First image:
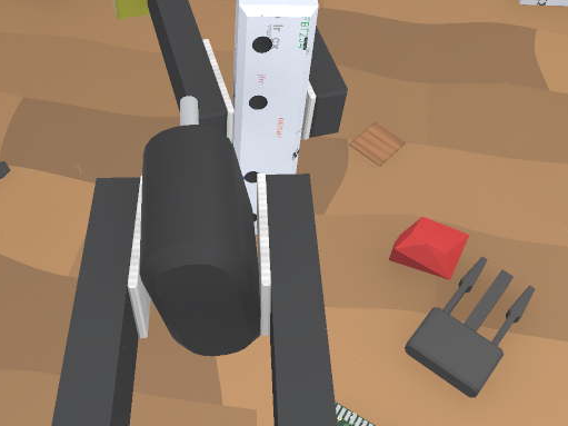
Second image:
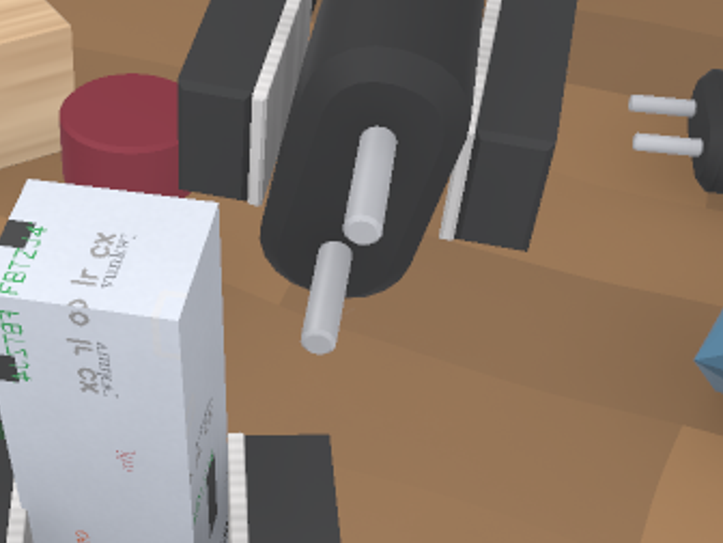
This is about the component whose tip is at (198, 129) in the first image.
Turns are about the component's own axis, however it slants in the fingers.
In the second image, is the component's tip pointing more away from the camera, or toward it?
Toward
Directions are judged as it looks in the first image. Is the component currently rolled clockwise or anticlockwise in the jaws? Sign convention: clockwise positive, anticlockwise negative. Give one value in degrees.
-10.6
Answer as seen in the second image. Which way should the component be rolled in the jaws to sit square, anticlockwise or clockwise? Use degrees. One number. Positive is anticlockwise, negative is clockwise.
10.6
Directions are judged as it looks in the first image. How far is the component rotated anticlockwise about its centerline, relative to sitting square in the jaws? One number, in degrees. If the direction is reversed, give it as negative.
10.6
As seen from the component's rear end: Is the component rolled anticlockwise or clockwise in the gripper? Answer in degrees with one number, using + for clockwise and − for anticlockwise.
-10.6
